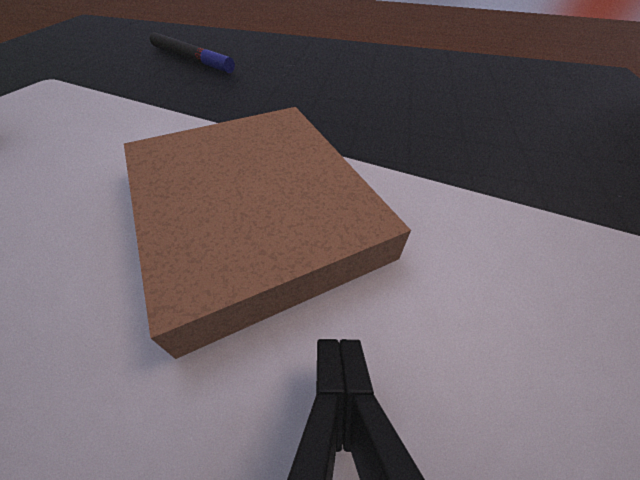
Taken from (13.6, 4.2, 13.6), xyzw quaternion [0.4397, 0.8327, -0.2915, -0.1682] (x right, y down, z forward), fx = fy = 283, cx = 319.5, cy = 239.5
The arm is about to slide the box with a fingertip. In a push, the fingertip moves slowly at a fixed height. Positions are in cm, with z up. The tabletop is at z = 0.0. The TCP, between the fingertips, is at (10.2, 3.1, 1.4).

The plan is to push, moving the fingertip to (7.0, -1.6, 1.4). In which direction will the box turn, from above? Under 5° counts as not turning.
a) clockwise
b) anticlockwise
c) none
c

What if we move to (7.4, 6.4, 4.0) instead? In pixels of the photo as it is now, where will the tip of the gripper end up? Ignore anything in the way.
(462, 327)
